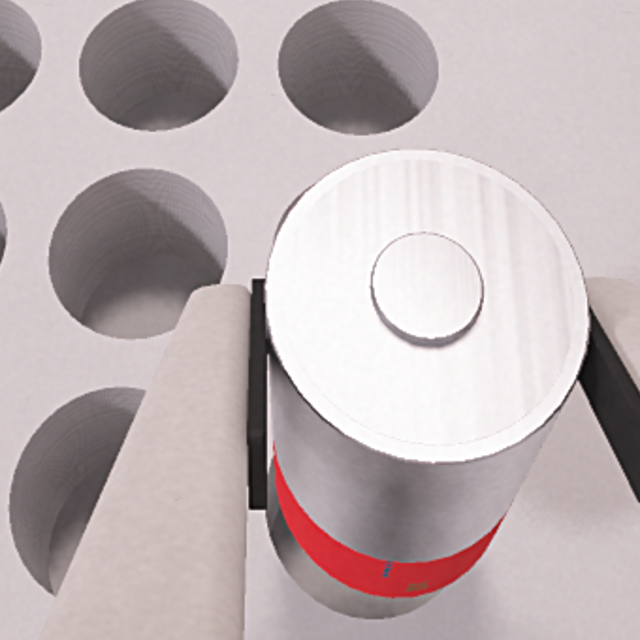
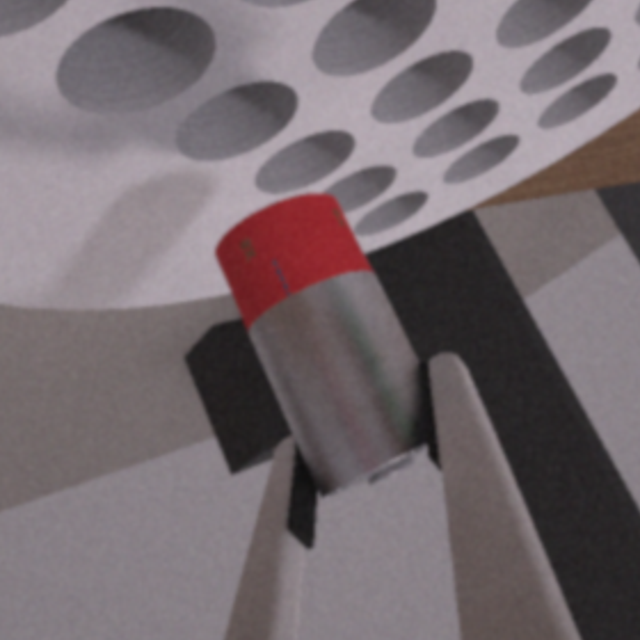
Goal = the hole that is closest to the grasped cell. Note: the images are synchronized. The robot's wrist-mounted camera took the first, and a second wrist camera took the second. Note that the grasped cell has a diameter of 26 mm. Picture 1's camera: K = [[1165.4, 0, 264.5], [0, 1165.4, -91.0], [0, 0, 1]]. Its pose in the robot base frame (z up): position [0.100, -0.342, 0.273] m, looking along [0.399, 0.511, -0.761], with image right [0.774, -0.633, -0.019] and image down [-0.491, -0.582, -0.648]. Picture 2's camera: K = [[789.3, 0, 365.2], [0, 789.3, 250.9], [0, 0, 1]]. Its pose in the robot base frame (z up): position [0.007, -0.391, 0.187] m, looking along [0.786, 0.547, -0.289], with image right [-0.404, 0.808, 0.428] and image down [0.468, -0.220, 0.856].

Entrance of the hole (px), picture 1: [367, 499]
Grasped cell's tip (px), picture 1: [389, 467]
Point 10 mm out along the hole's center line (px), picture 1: [371, 478]
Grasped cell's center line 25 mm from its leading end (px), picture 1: [404, 393]
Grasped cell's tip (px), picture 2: [276, 228]
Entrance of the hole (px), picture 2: [238, 123]
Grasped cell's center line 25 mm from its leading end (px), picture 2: [330, 342]
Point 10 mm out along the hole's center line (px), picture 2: [257, 163]
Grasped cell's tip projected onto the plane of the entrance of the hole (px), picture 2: [227, 122]
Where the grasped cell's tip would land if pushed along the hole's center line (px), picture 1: [377, 523]

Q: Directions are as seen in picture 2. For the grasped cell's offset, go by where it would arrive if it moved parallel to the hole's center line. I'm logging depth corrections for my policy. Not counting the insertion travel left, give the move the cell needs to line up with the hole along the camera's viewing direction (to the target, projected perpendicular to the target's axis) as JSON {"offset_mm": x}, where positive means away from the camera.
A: {"offset_mm": 2.2}

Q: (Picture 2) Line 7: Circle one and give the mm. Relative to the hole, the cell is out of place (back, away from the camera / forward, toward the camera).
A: Forward, toward the camera, 2.2 mm

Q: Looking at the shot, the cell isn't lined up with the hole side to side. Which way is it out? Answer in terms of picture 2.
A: Left

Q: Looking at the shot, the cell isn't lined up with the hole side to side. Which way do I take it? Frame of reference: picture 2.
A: Right
